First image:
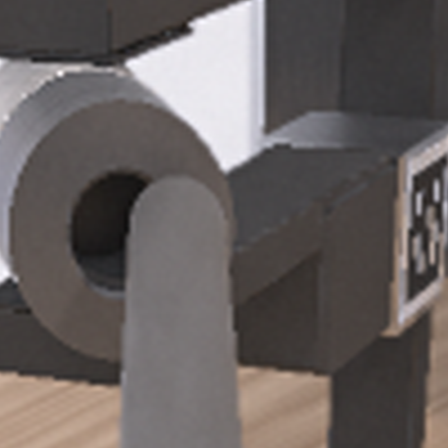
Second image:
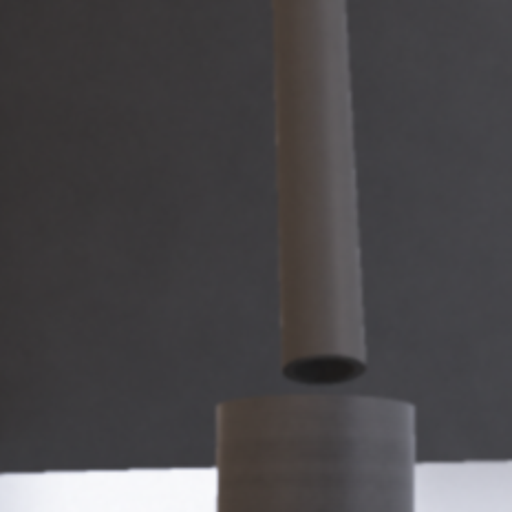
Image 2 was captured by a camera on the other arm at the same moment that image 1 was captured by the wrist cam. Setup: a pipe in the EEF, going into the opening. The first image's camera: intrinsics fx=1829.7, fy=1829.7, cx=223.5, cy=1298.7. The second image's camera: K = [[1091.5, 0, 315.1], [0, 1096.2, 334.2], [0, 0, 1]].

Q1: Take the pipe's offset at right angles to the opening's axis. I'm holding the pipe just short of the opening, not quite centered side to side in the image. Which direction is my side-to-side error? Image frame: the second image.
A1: Rightward.
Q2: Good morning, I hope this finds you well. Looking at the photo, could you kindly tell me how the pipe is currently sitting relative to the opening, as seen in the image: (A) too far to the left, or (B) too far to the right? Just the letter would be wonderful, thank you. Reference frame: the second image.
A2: B
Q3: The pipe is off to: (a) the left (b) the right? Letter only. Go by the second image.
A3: b
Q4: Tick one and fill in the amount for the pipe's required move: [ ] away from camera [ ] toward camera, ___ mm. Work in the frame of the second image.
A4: Away from camera, 3.3 mm
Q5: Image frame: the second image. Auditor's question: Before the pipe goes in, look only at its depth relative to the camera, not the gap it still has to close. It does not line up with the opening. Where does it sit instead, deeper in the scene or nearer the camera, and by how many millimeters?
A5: Nearer the camera, 3.3 mm
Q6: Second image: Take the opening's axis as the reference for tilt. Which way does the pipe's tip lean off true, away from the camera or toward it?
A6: Toward
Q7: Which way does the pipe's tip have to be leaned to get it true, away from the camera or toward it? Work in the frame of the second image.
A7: Away
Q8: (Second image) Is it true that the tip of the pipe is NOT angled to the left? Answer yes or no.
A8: yes
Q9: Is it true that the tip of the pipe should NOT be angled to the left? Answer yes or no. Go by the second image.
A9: no
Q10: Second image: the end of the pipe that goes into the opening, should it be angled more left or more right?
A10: left
